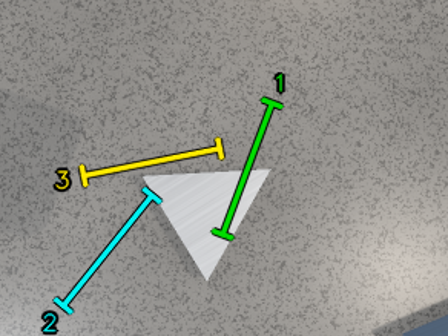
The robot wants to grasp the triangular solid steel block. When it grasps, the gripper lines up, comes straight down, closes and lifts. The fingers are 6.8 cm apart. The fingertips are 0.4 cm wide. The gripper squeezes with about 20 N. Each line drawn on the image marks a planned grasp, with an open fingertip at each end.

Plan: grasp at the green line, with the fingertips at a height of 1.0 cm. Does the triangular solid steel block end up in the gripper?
No
